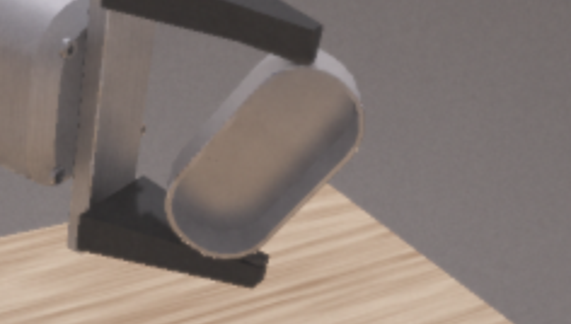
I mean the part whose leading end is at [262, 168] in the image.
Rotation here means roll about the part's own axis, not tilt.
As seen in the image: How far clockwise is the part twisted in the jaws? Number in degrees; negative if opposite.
30
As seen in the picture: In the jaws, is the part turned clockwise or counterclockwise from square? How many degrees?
Clockwise, 30°
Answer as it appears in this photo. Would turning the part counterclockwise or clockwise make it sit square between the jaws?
Counterclockwise
